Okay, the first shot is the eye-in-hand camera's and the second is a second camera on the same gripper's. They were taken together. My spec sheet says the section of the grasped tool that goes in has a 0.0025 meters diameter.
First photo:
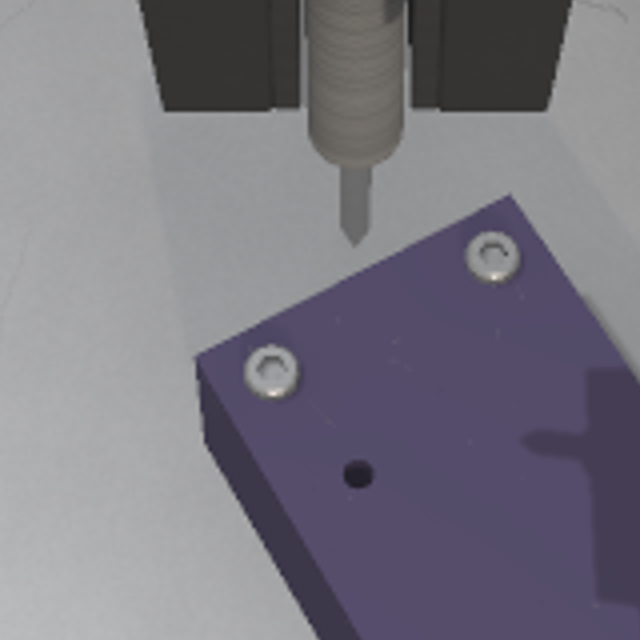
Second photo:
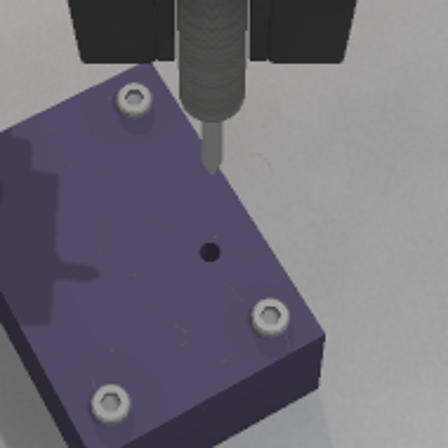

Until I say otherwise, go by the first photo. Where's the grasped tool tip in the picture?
(355, 245)

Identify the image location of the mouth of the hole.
(358, 474)

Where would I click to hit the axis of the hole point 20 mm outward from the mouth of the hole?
(358, 384)

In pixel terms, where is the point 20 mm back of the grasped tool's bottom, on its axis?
(355, 126)

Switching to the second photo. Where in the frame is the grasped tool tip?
(212, 173)

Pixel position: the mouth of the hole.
(210, 252)

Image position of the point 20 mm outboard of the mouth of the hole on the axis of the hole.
(209, 188)

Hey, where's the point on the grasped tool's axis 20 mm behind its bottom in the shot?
(212, 93)

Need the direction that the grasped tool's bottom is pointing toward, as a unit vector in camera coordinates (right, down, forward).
[0.00, 0.55, 0.83]

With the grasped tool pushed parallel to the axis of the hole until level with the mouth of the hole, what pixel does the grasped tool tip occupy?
(212, 289)

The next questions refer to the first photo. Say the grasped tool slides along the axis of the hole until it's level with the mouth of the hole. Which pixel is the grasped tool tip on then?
(355, 418)

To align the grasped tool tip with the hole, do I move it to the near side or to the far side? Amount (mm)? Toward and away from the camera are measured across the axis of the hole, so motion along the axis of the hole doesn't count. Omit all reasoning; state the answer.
5.6 mm to the near side

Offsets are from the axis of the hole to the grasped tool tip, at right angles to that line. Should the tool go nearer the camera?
Yes

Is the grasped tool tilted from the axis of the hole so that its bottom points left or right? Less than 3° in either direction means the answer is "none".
none
